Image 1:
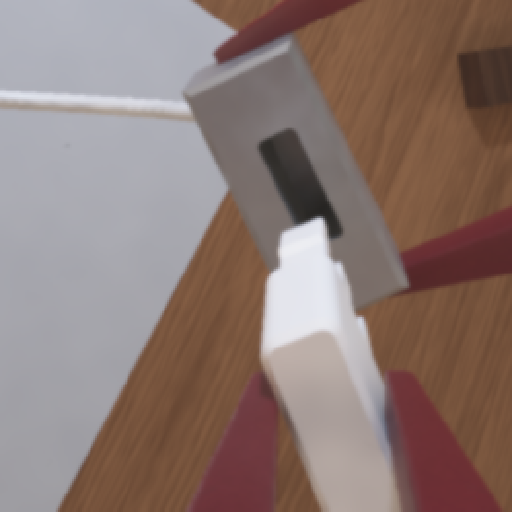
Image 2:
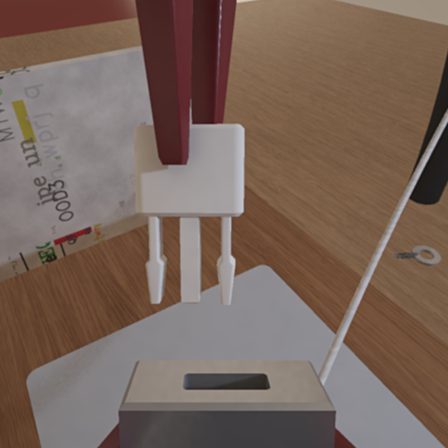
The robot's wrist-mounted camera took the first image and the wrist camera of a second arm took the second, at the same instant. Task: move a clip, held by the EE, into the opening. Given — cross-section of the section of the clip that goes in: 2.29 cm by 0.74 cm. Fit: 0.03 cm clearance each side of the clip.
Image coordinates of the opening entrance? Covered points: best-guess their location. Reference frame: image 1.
(300, 189)
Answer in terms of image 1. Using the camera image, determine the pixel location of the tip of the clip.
(324, 281)
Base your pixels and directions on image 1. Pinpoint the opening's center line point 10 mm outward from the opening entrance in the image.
(300, 205)
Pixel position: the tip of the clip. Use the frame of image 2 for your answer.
(191, 299)
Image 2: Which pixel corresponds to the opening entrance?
(226, 381)
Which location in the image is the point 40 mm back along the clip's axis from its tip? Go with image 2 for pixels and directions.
(189, 145)
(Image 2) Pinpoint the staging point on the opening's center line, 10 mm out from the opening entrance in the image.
(226, 347)
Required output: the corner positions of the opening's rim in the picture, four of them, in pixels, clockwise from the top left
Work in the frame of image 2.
(184, 373), (266, 373), (271, 389), (182, 389)
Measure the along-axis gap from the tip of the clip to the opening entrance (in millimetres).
23.5 mm
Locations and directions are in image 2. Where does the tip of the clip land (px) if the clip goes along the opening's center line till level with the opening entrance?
(192, 381)
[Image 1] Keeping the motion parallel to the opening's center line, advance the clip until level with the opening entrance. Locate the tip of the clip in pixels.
(320, 232)
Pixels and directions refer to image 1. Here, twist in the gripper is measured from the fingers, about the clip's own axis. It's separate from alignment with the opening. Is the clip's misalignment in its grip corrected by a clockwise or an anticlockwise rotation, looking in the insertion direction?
Clockwise
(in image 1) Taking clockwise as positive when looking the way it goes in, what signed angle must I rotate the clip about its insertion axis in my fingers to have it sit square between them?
22°
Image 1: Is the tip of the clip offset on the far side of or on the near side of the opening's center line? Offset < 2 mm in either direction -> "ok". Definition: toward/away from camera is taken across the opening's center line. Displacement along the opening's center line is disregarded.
far side
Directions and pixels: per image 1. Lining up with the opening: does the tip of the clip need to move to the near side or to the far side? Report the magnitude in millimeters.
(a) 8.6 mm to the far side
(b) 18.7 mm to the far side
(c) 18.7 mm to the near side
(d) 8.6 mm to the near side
d
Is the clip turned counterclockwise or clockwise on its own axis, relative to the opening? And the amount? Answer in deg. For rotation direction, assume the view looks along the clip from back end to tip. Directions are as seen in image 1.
clockwise, 4°
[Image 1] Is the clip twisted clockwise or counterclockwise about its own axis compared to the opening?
clockwise
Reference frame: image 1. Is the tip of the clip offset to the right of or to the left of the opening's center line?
right
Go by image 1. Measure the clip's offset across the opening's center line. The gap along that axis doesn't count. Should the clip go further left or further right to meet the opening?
left
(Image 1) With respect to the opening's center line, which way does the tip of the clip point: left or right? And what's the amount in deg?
0°
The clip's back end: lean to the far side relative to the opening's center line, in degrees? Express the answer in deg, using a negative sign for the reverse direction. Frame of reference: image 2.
0
